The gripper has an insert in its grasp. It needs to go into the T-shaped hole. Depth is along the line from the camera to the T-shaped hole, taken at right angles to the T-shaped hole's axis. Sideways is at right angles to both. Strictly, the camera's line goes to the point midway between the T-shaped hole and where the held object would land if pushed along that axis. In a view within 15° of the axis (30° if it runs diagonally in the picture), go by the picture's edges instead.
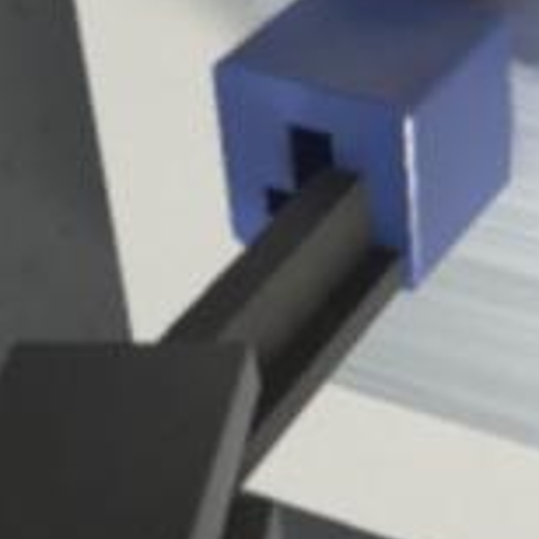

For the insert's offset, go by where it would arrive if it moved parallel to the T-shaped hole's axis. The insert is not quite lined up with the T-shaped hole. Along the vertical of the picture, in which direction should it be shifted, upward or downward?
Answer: Upward

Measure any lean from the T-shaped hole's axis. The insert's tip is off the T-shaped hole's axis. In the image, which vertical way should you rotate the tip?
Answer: Down

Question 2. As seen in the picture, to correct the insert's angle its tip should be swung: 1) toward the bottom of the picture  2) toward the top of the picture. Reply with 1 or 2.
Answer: 1
